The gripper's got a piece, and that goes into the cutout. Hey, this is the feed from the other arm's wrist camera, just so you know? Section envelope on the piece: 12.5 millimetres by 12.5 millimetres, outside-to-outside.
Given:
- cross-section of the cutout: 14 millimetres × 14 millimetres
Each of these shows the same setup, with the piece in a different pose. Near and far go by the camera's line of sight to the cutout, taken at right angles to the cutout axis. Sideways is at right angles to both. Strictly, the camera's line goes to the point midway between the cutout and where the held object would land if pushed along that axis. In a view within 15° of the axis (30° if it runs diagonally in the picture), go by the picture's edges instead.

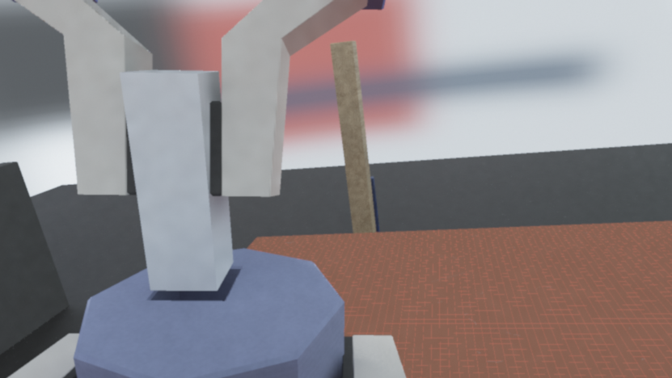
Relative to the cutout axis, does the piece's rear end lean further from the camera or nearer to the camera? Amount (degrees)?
0 deg
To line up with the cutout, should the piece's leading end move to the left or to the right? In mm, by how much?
0.6 mm right
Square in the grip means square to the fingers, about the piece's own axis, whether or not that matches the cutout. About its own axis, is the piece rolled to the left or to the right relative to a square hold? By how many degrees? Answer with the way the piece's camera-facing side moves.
0 deg
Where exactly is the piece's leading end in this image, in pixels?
(194, 275)
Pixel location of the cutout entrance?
(198, 282)
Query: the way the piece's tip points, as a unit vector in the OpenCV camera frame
[-0.02, 0.95, 0.31]
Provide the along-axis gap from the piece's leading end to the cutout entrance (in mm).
1.5

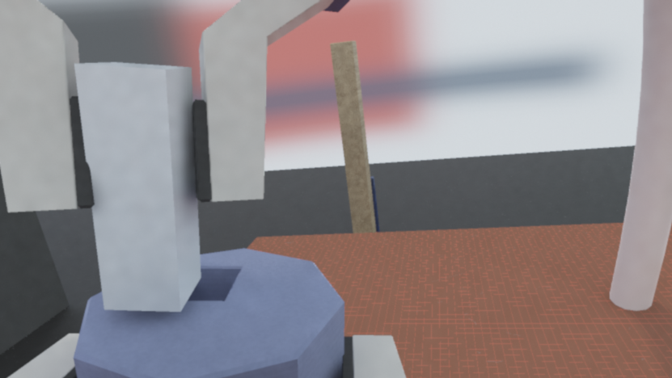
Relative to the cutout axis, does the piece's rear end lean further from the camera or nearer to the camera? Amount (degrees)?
1 deg nearer
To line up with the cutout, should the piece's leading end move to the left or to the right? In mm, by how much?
7.7 mm right
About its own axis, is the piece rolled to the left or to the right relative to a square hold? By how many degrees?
19 deg left
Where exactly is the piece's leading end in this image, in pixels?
(156, 292)
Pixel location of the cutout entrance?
(198, 282)
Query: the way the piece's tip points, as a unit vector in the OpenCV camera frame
[-0.07, 0.95, 0.31]
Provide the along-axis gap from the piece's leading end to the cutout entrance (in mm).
2.7

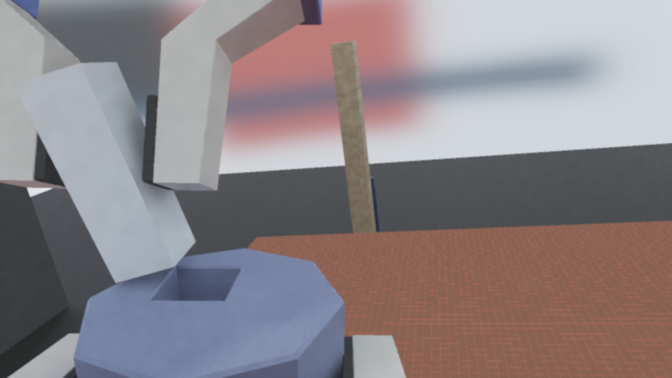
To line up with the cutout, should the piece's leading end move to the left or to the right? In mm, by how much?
7.2 mm right
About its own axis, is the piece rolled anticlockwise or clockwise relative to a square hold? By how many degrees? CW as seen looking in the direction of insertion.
0 deg
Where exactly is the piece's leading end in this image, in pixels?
(158, 261)
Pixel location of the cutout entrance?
(198, 282)
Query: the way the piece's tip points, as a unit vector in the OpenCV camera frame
[0.28, 0.91, 0.30]
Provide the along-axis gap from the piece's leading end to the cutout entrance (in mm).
2.6

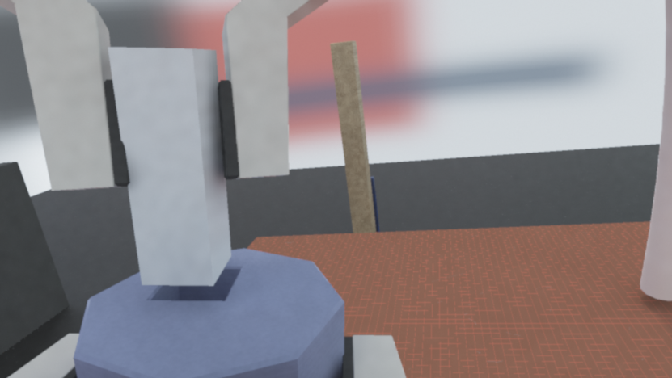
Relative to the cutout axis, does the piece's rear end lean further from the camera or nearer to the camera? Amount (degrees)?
0 deg
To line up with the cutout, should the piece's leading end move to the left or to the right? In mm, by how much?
1.4 mm right
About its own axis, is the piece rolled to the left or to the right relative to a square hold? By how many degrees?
19 deg left
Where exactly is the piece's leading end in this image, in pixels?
(189, 269)
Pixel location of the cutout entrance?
(198, 282)
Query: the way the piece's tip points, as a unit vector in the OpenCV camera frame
[-0.02, 0.95, 0.31]
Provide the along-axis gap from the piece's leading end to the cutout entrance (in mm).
5.2

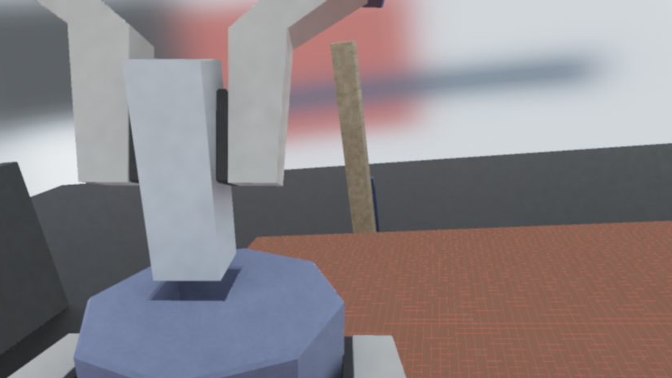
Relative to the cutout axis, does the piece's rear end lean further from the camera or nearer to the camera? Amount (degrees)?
0 deg
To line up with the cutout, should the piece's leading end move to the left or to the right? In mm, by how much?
0.1 mm left
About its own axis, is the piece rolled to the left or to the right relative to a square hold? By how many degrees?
2 deg left
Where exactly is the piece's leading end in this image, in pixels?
(197, 265)
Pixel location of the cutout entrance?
(198, 282)
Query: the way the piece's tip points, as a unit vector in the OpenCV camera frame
[-0.01, 0.95, 0.31]
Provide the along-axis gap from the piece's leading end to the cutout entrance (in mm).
3.5

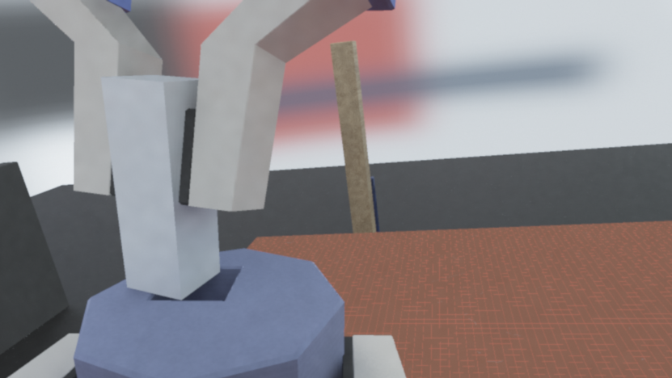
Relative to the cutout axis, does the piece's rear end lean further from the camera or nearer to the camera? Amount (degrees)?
1 deg nearer
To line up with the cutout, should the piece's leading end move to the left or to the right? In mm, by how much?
4.3 mm right
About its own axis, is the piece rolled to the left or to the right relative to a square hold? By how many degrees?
0 deg
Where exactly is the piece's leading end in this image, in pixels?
(175, 279)
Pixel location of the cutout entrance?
(198, 282)
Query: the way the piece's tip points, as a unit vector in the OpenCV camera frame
[-0.05, 0.95, 0.32]
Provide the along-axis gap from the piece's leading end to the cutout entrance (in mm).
0.4

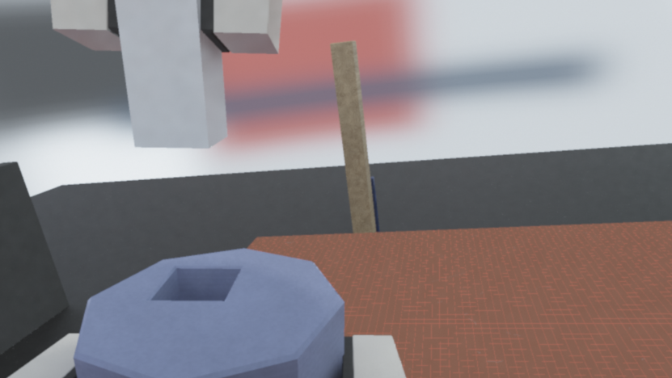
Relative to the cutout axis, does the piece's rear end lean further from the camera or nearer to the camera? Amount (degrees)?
0 deg
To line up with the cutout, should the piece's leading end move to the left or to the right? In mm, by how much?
0.0 mm
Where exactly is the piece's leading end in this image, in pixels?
(184, 141)
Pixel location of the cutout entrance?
(198, 282)
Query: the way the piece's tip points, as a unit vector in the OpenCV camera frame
[-0.02, 0.95, 0.31]
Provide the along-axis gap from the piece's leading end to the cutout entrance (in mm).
28.9

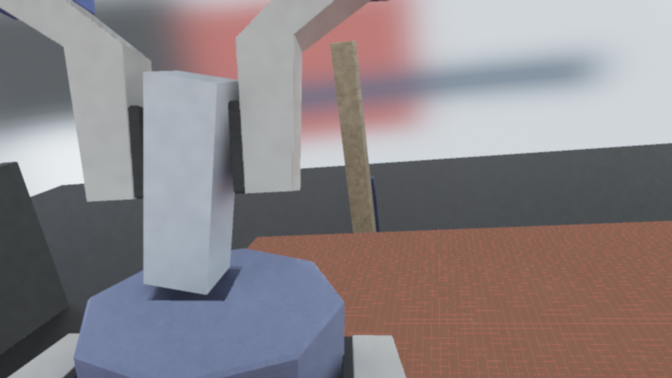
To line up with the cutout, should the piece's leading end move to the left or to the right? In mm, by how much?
1.6 mm right
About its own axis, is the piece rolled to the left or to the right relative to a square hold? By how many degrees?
6 deg left
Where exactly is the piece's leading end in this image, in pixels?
(189, 274)
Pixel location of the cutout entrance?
(198, 282)
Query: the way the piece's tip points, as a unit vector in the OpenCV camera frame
[-0.14, 0.94, 0.30]
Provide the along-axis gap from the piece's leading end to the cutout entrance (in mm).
1.0
